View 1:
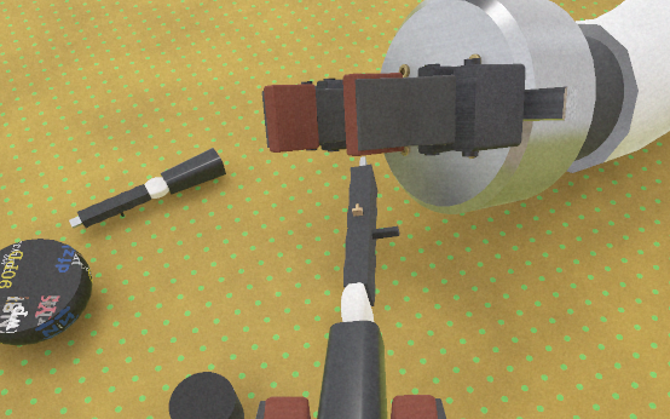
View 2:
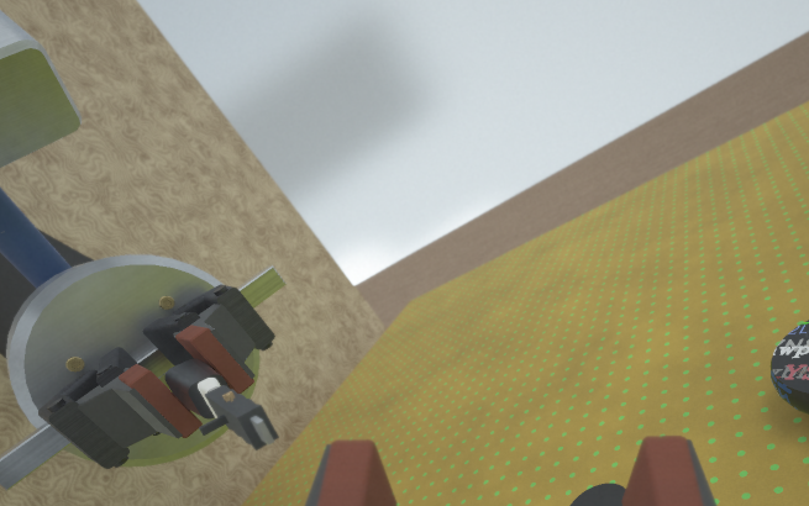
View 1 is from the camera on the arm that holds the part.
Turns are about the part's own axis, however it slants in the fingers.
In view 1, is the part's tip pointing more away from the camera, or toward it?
away

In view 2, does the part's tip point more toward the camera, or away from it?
toward

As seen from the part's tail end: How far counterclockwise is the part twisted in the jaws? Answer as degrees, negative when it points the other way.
12
